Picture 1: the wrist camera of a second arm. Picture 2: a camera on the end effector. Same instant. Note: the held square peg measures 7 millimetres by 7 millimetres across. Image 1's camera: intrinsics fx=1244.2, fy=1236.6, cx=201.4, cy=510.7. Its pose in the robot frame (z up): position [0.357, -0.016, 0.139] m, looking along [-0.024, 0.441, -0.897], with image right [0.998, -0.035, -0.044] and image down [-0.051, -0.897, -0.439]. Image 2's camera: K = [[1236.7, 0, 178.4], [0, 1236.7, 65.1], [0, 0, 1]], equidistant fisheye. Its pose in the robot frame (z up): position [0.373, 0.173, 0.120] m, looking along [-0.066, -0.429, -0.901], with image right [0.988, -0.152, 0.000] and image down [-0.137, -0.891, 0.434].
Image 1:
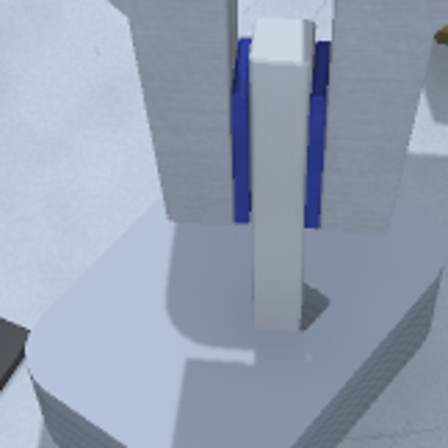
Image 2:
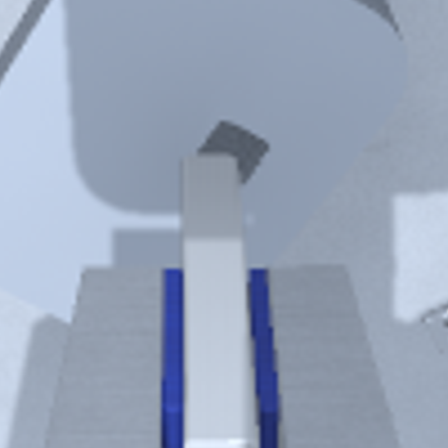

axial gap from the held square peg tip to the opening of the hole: 1.3 mm
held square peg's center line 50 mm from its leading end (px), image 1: (282, 57)
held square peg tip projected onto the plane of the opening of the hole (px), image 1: (277, 317)

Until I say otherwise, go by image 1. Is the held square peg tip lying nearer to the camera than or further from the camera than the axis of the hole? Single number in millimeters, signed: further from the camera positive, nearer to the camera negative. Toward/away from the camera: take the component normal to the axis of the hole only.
-2.6

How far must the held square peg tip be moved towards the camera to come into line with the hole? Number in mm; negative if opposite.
-2.6

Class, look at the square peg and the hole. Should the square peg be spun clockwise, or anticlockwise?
clockwise

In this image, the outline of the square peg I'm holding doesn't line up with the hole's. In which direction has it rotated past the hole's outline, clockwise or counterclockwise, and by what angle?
Counterclockwise, 32°.
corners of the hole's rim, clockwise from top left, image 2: (223, 118), (272, 145), (240, 188), (191, 162)
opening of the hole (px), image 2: (231, 154)
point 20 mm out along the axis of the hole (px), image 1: (301, 218)
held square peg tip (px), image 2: (209, 178)
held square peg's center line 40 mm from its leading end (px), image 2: (217, 382)

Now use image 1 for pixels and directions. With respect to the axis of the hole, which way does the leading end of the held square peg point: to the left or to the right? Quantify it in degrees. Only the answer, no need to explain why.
0°

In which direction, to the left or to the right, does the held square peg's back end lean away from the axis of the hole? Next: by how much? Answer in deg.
0°
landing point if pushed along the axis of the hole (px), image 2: (209, 173)
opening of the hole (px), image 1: (298, 303)
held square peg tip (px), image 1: (277, 312)

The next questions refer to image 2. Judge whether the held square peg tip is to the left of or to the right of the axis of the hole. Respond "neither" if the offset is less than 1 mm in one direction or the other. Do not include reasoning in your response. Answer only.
left

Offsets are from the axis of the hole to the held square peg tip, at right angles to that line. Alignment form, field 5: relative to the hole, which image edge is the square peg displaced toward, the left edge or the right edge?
Left edge
